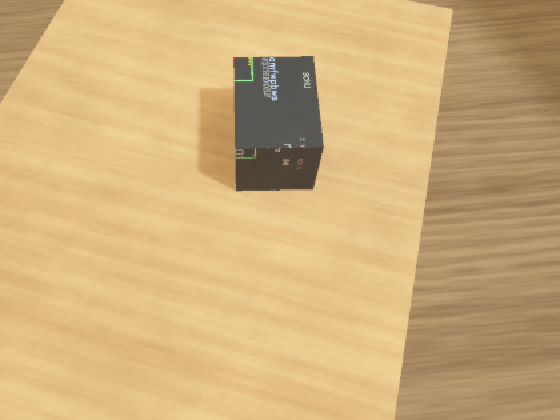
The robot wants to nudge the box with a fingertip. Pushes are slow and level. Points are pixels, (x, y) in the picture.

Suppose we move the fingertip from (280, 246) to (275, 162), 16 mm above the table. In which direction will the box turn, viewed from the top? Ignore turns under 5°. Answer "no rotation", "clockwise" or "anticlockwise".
no rotation

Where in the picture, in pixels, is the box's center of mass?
(274, 124)

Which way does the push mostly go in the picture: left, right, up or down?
up
